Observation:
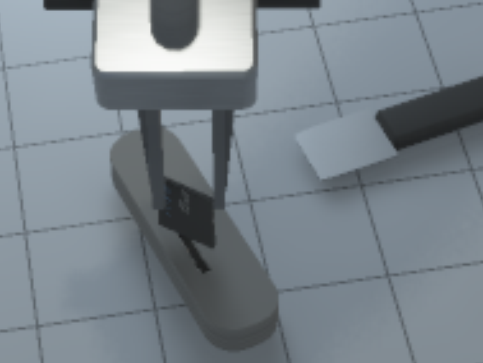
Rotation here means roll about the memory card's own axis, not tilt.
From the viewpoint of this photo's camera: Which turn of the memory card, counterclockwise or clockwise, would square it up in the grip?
Counterclockwise
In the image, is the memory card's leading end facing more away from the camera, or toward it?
Away
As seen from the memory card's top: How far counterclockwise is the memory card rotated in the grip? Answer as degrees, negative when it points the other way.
-28
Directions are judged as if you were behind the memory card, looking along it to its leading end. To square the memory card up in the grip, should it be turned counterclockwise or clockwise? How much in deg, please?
28° counterclockwise
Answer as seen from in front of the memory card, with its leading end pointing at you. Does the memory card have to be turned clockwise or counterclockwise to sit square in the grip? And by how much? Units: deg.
28° clockwise
